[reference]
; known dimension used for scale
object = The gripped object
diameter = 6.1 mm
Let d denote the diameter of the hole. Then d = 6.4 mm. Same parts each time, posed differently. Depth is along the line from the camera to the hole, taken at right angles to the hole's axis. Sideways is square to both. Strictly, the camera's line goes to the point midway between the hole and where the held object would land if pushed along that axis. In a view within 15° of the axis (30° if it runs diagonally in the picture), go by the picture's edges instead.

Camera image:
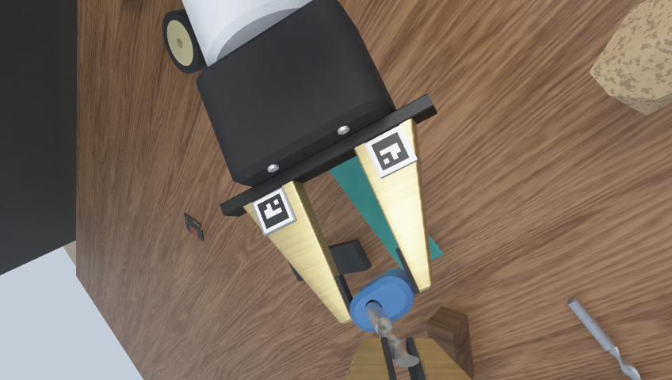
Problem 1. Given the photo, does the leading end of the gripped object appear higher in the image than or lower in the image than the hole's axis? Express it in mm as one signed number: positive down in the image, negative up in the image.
0
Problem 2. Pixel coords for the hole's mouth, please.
[373, 308]

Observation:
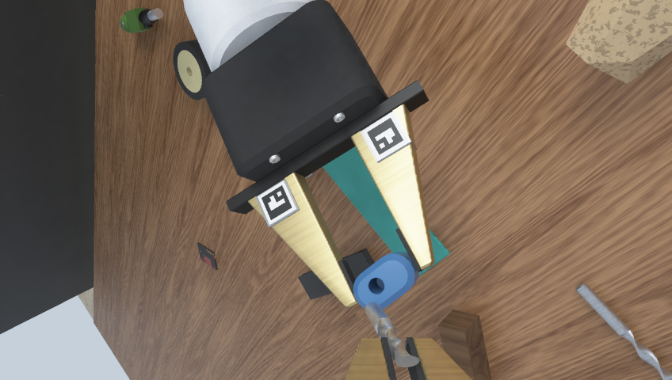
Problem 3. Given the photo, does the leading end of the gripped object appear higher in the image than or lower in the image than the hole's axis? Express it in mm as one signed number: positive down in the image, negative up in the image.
8
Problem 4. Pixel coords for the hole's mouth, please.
[376, 286]

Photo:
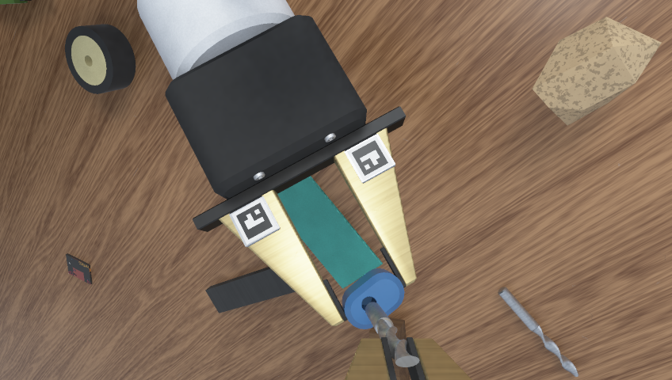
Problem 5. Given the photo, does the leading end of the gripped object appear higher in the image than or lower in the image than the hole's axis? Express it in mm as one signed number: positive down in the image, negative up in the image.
0
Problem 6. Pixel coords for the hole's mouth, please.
[369, 304]

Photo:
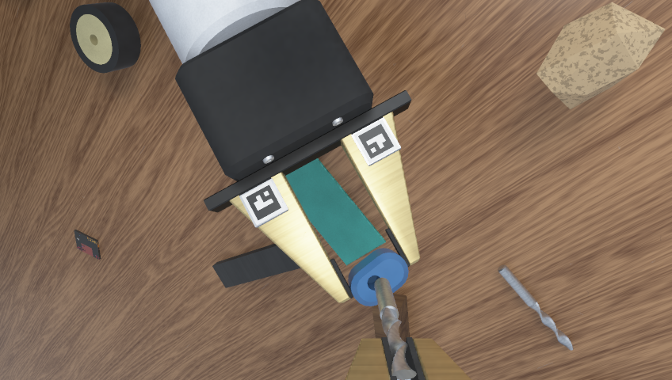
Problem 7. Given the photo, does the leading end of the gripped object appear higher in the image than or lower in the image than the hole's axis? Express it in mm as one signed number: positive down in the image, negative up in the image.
-3
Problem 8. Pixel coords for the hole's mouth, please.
[374, 283]

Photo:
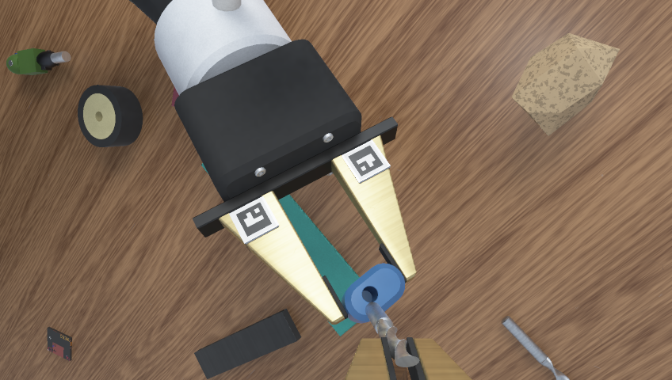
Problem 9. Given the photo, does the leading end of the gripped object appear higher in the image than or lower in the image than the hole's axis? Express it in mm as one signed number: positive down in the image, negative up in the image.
6
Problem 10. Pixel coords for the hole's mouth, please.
[370, 294]

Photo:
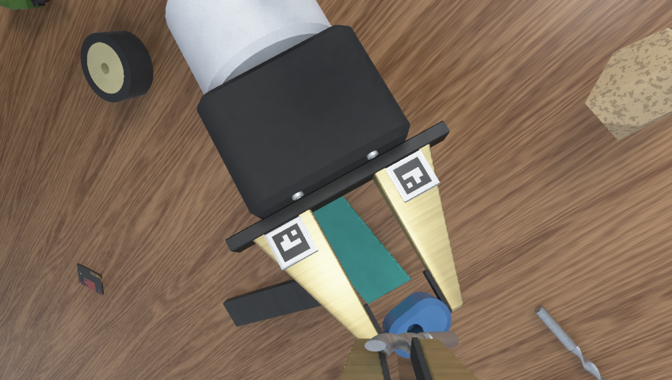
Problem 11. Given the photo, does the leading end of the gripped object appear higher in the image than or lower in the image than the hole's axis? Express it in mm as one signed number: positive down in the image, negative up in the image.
1
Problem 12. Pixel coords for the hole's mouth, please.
[415, 332]

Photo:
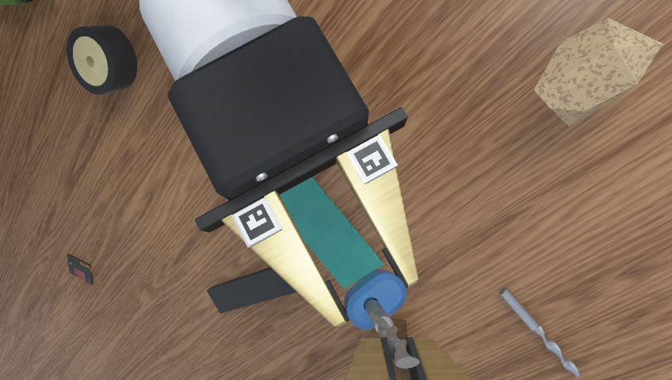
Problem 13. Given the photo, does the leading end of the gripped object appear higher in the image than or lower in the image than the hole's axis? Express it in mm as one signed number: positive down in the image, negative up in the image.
-1
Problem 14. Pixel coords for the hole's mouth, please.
[371, 305]

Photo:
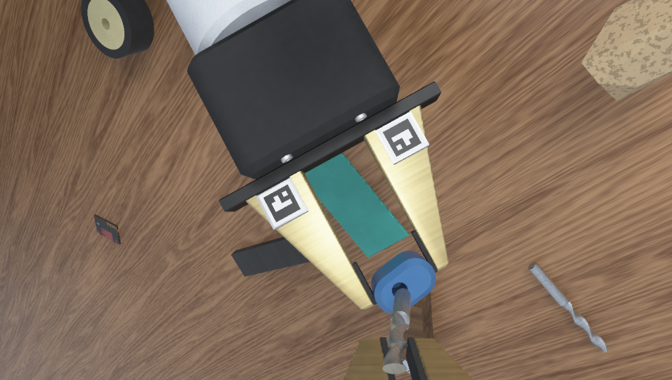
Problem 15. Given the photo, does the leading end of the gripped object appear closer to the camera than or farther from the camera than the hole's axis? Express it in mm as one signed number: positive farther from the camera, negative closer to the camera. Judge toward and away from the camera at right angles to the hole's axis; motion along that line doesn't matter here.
0
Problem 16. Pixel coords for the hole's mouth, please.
[400, 290]
